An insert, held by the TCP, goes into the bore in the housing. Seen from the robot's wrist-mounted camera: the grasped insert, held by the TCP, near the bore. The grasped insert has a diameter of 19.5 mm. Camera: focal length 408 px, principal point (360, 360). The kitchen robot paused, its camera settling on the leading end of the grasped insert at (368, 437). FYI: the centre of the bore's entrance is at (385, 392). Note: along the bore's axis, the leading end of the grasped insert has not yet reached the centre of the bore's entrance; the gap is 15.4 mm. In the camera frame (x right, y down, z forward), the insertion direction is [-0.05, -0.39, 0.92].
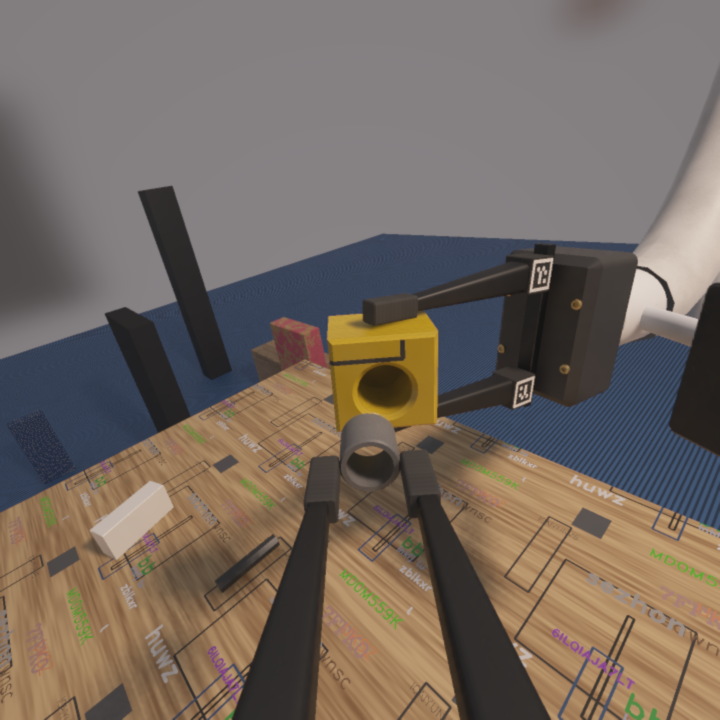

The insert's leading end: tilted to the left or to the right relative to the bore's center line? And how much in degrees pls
1.5° right
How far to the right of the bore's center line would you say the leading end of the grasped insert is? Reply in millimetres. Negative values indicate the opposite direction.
-9.2
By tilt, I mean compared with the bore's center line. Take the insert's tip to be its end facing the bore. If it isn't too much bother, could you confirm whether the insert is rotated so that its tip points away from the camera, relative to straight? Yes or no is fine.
Yes
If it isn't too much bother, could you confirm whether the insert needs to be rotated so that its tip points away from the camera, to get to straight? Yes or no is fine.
No
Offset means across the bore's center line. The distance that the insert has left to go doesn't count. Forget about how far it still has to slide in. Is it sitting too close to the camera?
No
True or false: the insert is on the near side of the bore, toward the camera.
False
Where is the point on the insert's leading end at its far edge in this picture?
(372, 460)
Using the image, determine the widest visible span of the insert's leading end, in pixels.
55
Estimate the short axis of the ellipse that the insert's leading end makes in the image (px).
48
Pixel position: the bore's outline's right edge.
(412, 387)
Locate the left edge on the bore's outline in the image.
(358, 397)
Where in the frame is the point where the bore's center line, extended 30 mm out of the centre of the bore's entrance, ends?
(395, 436)
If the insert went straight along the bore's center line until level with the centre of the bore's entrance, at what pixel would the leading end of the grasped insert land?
(365, 415)
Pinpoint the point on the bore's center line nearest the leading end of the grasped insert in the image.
(390, 412)
